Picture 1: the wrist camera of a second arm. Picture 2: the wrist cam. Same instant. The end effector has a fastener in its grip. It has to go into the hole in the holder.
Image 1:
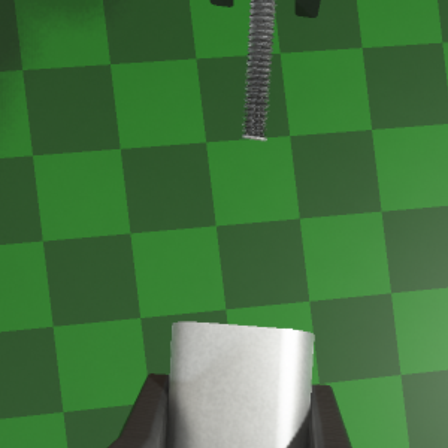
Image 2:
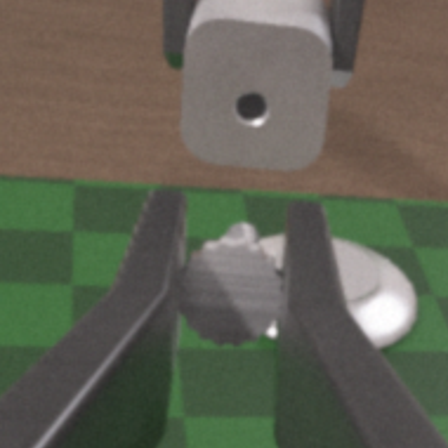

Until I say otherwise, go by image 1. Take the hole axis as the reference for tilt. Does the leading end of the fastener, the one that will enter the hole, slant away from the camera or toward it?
away
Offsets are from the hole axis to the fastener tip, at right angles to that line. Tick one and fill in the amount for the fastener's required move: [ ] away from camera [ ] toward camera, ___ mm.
Toward camera, 5.6 mm
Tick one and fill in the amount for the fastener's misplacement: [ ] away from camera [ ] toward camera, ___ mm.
Away from camera, 5.6 mm
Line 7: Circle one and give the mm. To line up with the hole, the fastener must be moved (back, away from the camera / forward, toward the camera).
Forward, toward the camera, 5.6 mm
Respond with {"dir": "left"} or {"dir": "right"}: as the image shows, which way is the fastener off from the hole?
{"dir": "left"}
